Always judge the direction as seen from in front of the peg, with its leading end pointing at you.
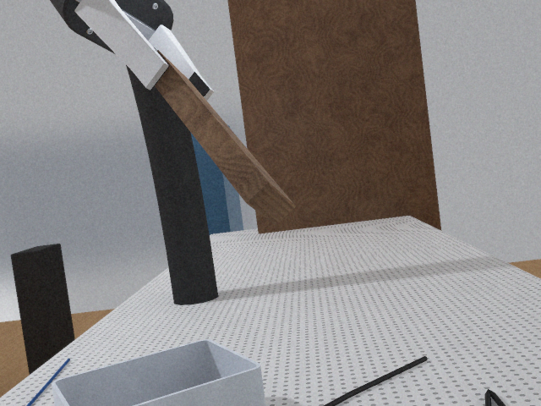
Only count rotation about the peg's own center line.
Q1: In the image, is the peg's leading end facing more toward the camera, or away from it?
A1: toward

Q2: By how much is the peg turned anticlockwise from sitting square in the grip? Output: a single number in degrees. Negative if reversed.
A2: -11
